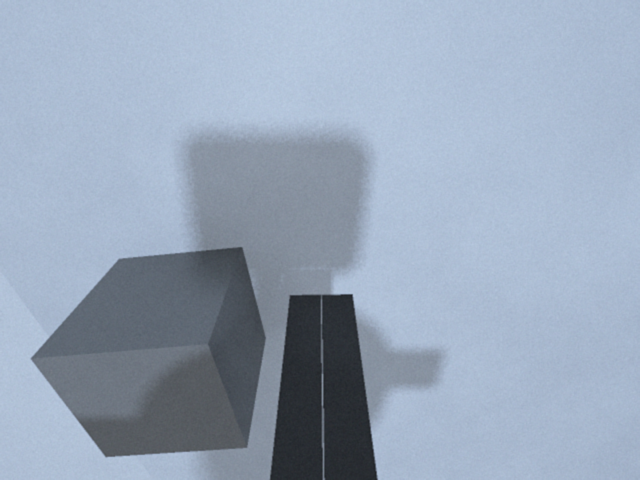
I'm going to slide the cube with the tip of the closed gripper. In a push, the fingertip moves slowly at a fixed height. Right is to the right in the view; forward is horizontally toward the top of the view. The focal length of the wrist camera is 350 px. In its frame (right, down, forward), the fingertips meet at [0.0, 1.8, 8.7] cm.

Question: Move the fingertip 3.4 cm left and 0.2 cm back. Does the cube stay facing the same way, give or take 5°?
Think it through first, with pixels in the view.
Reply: The push goes from [321, 313] to [186, 318].
In the view, it goes mostly left.
The center of mass is at [178, 345]. Projected to the push's height, it's at [165, 373].
The push's line passes above the center of mass.
Pushing left, above the center of mass, turns it counterclockwise.
Answer: No.

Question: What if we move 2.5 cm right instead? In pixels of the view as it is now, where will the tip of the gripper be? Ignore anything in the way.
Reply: [421, 312]

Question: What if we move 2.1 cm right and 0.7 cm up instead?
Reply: [412, 334]

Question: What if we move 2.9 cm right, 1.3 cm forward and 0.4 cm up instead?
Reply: [452, 279]

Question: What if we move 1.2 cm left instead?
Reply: [272, 313]
